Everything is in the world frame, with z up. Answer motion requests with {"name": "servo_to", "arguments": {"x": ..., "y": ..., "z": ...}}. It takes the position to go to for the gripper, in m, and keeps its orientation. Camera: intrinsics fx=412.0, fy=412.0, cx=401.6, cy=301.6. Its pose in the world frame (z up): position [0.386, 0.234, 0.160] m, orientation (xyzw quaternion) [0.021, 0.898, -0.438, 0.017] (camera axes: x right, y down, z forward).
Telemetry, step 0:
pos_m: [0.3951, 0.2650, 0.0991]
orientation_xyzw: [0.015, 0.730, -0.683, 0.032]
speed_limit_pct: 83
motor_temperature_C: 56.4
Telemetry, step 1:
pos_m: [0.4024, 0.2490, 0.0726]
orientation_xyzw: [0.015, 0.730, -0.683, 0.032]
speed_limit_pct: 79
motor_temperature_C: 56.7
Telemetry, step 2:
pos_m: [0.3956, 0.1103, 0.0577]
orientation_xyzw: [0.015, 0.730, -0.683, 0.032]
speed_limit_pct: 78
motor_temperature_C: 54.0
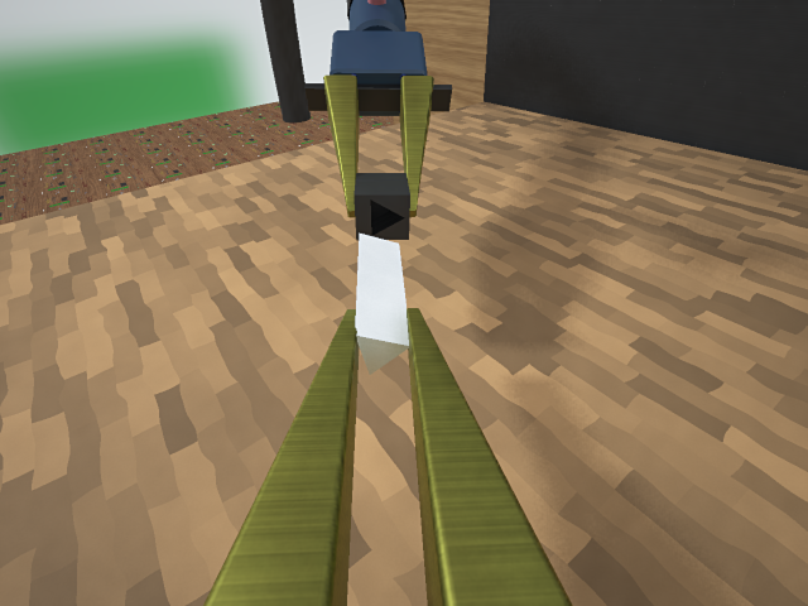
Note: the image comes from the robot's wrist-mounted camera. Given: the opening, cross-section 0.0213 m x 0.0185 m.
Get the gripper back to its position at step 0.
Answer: {"name": "servo_to", "arguments": {"x": 0.3951, "y": 0.2650, "z": 0.0991}}

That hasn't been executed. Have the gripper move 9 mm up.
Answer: {"name": "servo_to", "arguments": {"x": 0.3956, "y": 0.1103, "z": 0.0667}}

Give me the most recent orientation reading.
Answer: [0.015, 0.730, -0.683, 0.032]

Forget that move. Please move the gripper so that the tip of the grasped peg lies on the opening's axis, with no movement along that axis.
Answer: {"name": "servo_to", "arguments": {"x": 0.3916, "y": 0.1100, "z": 0.0615}}
